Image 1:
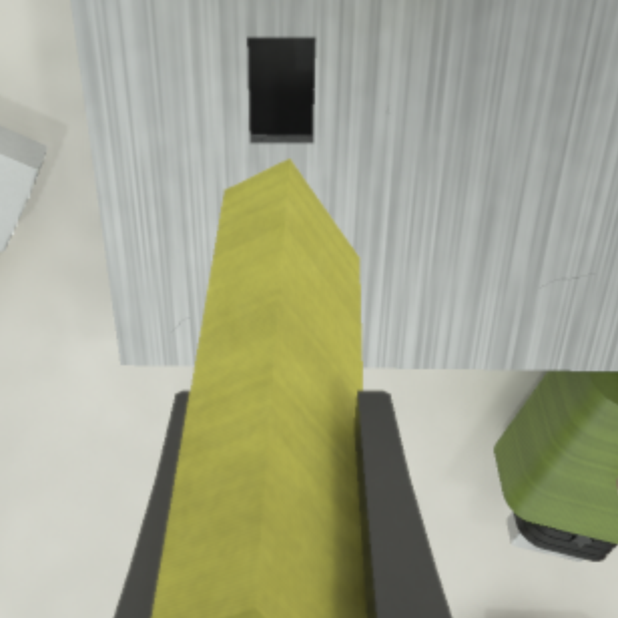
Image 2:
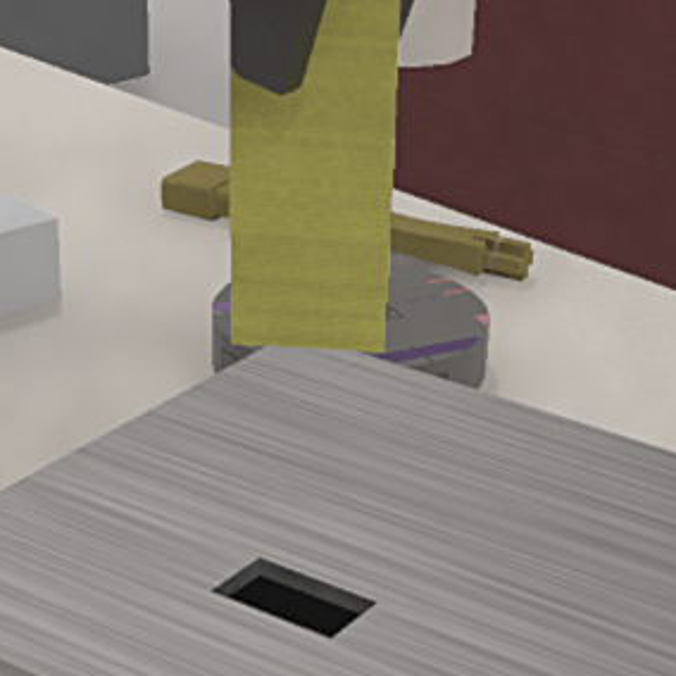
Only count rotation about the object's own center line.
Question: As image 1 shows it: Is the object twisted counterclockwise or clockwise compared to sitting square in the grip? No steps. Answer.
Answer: Counterclockwise
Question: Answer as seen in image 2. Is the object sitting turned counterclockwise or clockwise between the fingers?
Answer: Counterclockwise
